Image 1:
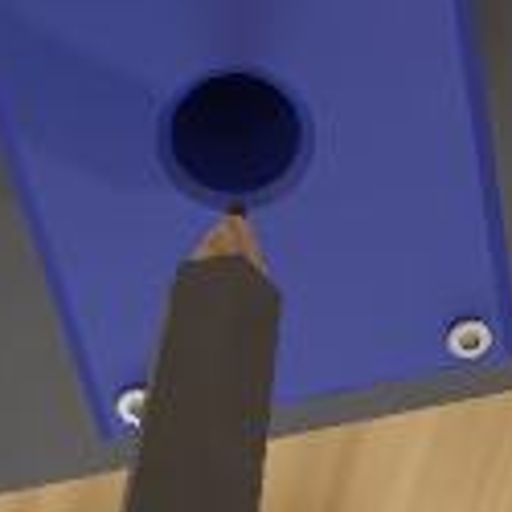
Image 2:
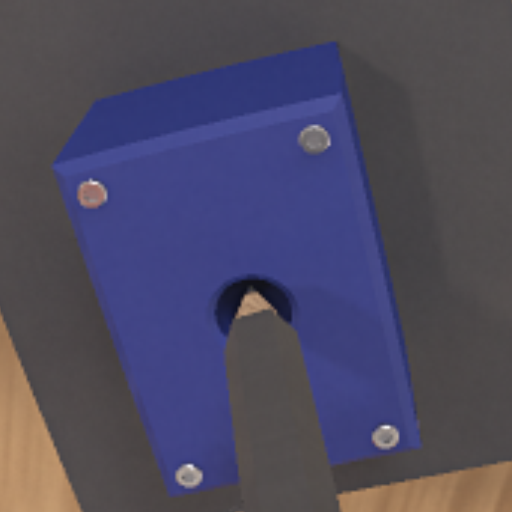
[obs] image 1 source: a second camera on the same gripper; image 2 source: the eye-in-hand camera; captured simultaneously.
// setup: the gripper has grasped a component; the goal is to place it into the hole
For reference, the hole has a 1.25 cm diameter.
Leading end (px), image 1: [237, 207]
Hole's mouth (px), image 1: [236, 140]
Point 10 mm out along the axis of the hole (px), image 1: [241, 190]
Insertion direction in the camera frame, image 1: [-0.11, -0.62, 0.78]
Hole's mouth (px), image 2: [253, 317]
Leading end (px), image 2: [251, 290]
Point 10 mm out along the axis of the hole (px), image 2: [250, 345]
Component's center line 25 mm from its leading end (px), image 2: [264, 365]
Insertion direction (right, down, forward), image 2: [0.00, -0.57, 0.82]
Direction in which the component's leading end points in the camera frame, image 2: [-0.12, -0.58, 0.81]
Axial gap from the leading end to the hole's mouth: 0.002 m
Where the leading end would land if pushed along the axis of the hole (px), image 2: [251, 284]
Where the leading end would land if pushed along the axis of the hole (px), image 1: [236, 195]
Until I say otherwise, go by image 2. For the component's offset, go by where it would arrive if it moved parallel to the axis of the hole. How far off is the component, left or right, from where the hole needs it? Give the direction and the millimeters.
1 mm left
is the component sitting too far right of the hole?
no
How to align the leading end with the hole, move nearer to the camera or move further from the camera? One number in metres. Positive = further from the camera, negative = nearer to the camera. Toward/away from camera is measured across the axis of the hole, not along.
0.006
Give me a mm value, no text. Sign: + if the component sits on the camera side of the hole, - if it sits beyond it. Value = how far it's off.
6
